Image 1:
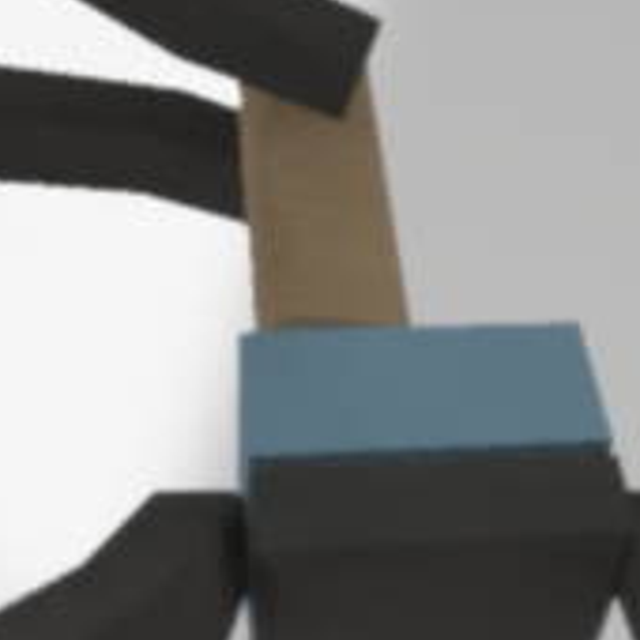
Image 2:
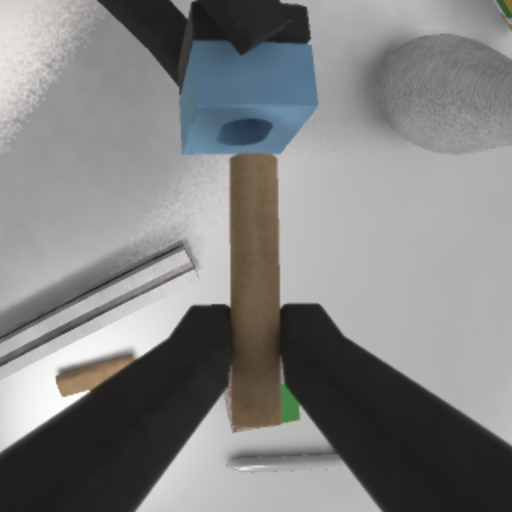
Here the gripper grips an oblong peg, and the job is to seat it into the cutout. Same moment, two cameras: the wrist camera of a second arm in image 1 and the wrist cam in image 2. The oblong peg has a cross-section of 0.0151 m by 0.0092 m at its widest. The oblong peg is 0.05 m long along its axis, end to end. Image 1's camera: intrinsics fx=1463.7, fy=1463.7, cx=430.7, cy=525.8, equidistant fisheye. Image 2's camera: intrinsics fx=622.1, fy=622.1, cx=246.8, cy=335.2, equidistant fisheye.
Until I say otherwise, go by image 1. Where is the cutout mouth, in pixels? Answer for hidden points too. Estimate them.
(398, 414)

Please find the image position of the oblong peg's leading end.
(336, 353)

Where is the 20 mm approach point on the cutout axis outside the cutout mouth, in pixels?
(372, 263)

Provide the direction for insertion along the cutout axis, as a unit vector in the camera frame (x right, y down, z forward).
[0.15, 0.79, -0.59]

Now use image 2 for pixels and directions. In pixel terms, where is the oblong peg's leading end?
(254, 164)

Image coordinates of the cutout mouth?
(244, 132)

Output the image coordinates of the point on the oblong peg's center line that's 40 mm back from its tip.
(256, 370)

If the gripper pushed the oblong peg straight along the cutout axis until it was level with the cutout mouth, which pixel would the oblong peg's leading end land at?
(251, 124)

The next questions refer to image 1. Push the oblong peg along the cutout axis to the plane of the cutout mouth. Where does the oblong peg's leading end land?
(346, 420)

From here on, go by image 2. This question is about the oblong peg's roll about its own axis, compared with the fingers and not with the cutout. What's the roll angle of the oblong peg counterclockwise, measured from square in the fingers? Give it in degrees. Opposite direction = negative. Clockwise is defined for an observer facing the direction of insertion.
1.7

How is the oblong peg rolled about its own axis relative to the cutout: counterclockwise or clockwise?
counterclockwise

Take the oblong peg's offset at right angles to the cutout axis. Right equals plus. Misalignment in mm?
1.5 mm

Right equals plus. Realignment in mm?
-1.5 mm

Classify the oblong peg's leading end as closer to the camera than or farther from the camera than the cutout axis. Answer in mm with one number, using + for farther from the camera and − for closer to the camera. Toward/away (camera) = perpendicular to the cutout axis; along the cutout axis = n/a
-4.5

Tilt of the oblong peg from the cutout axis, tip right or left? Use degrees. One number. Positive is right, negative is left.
3.3

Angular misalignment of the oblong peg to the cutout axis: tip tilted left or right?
right

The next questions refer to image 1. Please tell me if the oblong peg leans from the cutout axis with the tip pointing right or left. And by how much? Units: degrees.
left, 1.1°
